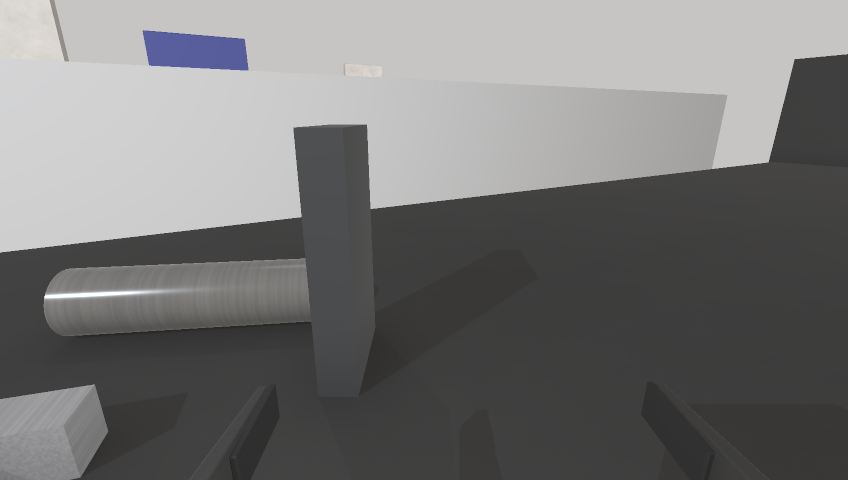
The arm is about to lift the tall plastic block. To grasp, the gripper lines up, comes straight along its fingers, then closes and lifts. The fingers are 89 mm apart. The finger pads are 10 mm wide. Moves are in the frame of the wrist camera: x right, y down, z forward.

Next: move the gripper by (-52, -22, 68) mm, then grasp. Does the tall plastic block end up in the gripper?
No.

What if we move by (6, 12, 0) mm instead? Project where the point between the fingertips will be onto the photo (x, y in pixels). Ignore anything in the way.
(487, 449)

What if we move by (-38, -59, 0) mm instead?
(306, 157)

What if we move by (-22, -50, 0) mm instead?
(372, 195)

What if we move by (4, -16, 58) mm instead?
(458, 298)

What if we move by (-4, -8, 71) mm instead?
(436, 313)

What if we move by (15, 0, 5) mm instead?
(516, 390)

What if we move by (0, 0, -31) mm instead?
(478, 472)
